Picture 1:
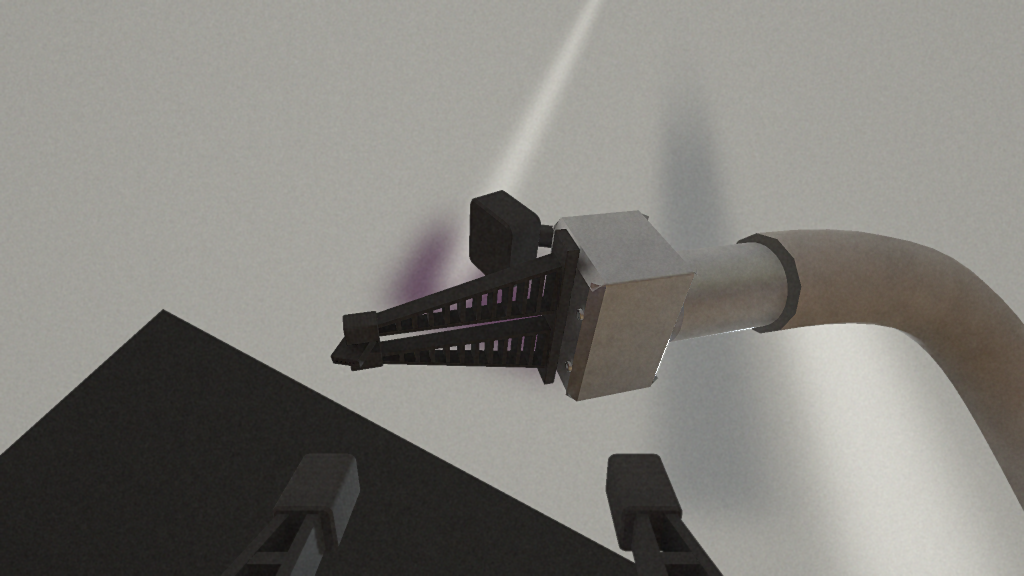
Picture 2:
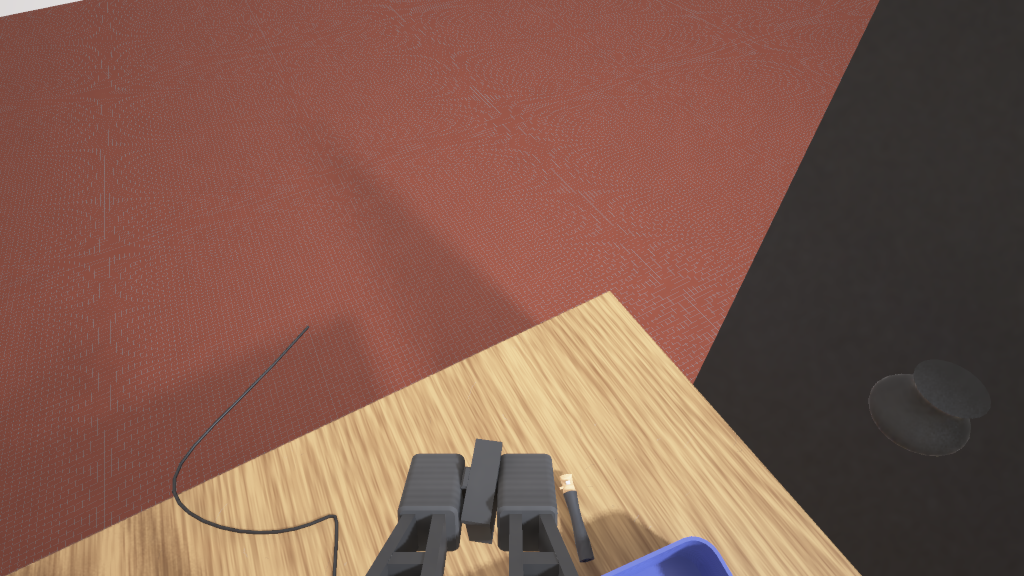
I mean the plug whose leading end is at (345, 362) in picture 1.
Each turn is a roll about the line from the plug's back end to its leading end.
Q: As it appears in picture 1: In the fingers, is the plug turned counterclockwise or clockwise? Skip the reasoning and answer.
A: Counterclockwise
